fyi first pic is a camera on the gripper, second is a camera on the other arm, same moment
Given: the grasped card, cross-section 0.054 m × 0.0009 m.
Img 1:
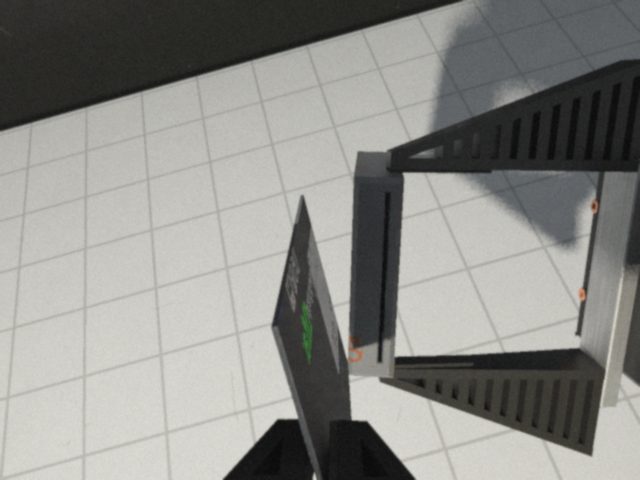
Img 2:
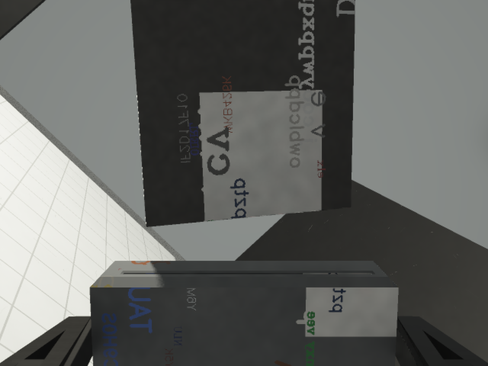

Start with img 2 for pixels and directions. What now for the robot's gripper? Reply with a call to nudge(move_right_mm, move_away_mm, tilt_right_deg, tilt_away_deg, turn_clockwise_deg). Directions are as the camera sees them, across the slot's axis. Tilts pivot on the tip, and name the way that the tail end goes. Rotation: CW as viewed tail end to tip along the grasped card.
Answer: nudge(-1.5, -17.2, 1, 4, 15)
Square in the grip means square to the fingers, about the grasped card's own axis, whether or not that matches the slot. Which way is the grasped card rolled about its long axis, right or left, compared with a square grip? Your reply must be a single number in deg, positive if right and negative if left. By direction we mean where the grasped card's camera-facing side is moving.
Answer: 15
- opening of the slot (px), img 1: [383, 281]
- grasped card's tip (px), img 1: [325, 282]
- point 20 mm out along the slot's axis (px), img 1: [385, 305]
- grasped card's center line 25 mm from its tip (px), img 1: [324, 318]
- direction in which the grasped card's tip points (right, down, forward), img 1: [0.02, -0.29, 0.96]
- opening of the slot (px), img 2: [247, 272]
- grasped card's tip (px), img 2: [254, 216]
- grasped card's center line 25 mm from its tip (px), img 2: [252, 117]
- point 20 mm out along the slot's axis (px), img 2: [247, 181]
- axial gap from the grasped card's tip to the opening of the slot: 8.9 mm
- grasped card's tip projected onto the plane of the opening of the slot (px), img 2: [254, 250]
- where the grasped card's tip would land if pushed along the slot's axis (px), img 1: [327, 273]
